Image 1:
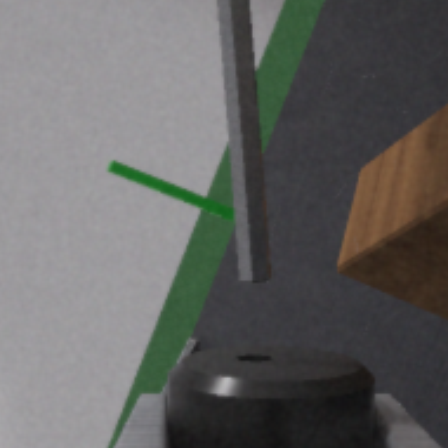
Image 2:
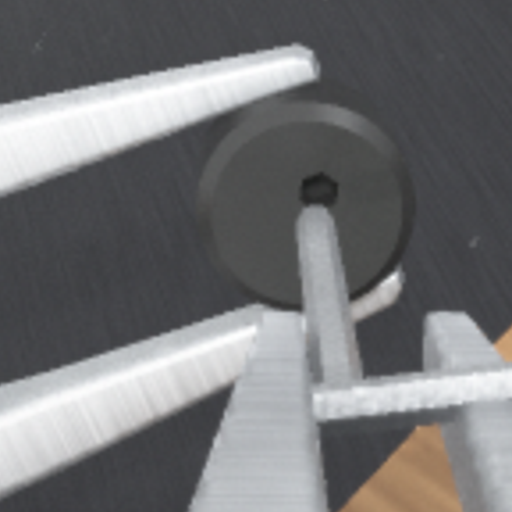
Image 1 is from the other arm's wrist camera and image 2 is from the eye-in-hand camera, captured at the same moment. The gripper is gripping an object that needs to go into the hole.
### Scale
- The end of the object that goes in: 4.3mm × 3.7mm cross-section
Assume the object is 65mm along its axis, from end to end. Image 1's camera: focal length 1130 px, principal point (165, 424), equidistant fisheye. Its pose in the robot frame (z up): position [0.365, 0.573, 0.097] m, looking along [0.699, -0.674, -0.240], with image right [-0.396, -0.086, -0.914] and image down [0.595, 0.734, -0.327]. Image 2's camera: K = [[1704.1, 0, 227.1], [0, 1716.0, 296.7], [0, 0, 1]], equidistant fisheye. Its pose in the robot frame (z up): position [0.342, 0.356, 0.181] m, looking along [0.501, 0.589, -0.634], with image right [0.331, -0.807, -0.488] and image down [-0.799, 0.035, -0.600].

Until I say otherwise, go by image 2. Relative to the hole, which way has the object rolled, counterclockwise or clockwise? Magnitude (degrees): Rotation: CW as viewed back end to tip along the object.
15 degrees clockwise
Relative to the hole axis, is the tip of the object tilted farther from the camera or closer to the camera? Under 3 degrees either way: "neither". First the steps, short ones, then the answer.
If it were straight, the object would be seen about 19° from end-on
It's seen about 14° from end-on
Its back end leans 19 - 14 = 5° closer to the camera, so its tip points farther from the camera
Answer: Farther
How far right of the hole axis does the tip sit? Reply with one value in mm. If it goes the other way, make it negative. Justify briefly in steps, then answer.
Tip at (314, 221), hole at (319, 191)
Gap along the axis ≈ 10.3 mm
Pushed straight in, it lands at (310, 194)
Its miss has a component of 9.4 px left
Scale that way ≈ 8.33 px/mm
Offset = 9.4 / 8.33 = 1.1 mm
Answer: -1.1
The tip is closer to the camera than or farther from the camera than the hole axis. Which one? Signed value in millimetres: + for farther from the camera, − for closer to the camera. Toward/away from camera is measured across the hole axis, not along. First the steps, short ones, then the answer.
Image 2: tip at (314, 221), hole at (319, 191)
Image 1: tip at (255, 280), hole at (254, 358)
Let g be the gap along the axis, d the offset away from image 2's camera, and s the offset to the right in image 2
s ≈ -1.1 mm
In image 2 it looks 3.2 mm out along the axis: 0.3 g + 0.95 d + 0.01 s = 3.2
In image 1 it looks 9.9 mm out along the axis: 0.98 g - 0.02 d + 0.19 s = 9.9
Solving: g = 10.3 mm, d = 0.1 mm
Answer: +0.1
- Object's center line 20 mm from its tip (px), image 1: (243, 124)
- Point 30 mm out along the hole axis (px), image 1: (257, 126)
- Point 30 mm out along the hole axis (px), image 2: (335, 278)
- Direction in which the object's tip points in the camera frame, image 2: [0.02, -0.28, 0.96]
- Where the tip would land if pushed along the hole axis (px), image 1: (254, 359)
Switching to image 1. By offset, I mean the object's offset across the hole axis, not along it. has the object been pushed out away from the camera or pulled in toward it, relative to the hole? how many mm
pulled in toward the camera, 1.1 mm
